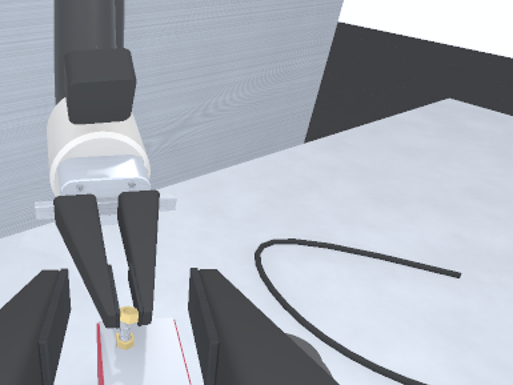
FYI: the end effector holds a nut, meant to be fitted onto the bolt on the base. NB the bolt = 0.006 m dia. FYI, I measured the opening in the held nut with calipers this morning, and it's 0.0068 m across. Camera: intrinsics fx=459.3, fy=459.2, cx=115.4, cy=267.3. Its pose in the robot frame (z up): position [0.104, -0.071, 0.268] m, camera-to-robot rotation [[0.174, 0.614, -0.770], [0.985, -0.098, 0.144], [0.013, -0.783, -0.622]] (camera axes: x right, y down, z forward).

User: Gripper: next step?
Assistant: Tilt the nut's rear end 6° to the left and 14° nearer to the camera, pivoting on its bottom. Shift the nut 1.2 mm to the left and 3.5 mm further from the camera. Then guide it straight on.
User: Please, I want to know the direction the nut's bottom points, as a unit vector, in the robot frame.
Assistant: [0.21, -0.16, -0.96]
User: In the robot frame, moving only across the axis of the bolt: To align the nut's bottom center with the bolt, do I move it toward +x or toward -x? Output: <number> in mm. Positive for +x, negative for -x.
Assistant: -3.7
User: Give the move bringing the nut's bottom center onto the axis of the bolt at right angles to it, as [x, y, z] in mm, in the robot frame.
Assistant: [-3.7, -0.4, 0.0]
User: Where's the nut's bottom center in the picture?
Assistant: (128, 319)
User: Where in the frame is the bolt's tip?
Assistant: (125, 324)
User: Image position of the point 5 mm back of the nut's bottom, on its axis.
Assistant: (129, 311)
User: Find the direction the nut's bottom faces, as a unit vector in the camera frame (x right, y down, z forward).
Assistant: [-0.13, 0.90, 0.41]
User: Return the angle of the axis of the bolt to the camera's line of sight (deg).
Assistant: 45°
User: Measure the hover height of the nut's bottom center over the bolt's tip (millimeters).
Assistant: 7.4 mm
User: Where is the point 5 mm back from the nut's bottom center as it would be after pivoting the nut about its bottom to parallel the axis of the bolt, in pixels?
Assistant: (128, 312)
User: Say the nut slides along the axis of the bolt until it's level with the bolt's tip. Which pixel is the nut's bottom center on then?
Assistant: (127, 328)
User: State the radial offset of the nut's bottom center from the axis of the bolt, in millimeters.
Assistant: 3.7 mm
